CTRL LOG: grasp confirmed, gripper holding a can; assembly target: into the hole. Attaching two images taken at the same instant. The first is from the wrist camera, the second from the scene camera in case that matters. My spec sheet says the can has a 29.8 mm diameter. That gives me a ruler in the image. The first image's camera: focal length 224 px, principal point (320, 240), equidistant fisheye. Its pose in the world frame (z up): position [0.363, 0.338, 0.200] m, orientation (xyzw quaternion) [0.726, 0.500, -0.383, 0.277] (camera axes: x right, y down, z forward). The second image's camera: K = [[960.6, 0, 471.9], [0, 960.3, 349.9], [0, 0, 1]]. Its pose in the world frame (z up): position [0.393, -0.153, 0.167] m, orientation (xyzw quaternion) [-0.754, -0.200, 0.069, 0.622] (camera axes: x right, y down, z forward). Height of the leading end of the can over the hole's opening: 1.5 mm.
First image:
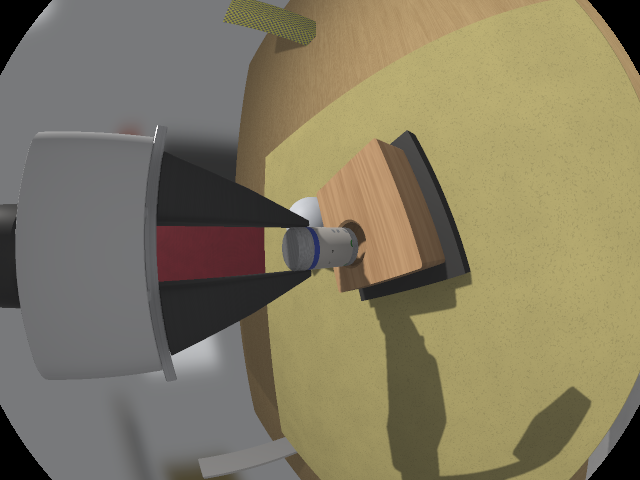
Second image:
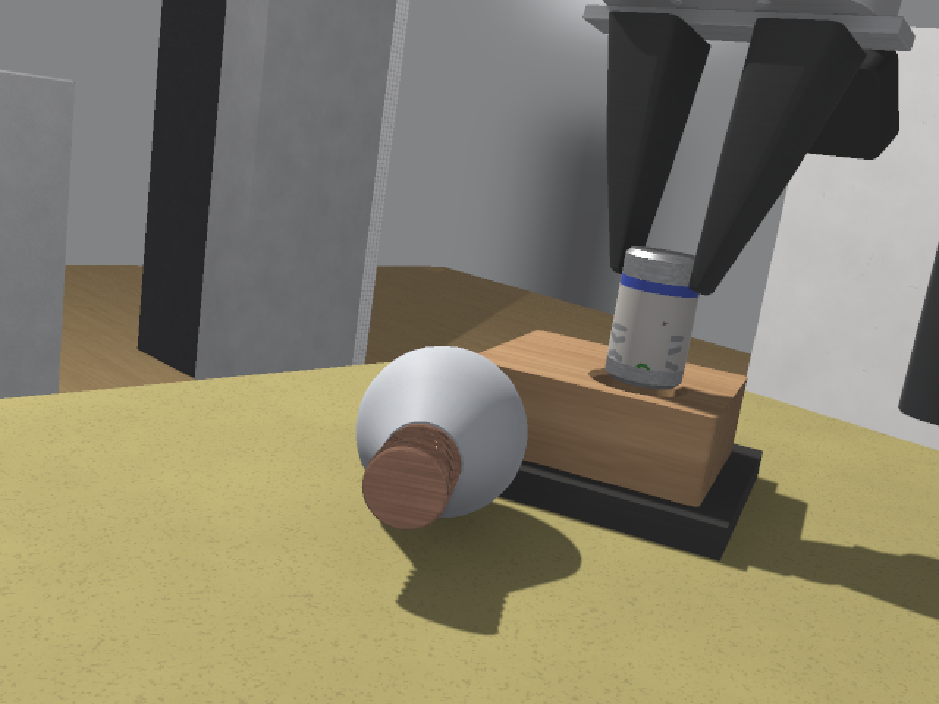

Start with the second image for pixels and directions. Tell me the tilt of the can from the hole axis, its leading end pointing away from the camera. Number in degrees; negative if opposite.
0
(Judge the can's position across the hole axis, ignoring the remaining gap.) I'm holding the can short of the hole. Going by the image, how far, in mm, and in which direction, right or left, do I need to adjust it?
1.5 mm, left
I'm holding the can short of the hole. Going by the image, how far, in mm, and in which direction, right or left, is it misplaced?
1.5 mm, right
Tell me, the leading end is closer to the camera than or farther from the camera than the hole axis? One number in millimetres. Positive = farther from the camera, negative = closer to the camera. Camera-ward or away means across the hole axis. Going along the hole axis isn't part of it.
-1.4
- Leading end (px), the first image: (347, 246)
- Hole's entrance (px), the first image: (348, 244)
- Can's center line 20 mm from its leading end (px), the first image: (326, 247)
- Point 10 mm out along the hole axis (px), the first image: (339, 244)
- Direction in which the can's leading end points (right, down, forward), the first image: [0.83, -0.02, 0.56]
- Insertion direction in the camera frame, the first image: [0.83, -0.02, 0.55]
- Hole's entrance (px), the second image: (637, 382)
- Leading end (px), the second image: (642, 379)
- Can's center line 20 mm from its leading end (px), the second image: (651, 329)
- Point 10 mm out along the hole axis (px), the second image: (642, 357)
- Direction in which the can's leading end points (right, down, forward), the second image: [-0.15, 0.97, 0.22]
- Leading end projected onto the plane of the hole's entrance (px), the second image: (641, 383)
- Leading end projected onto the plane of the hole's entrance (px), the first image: (348, 246)
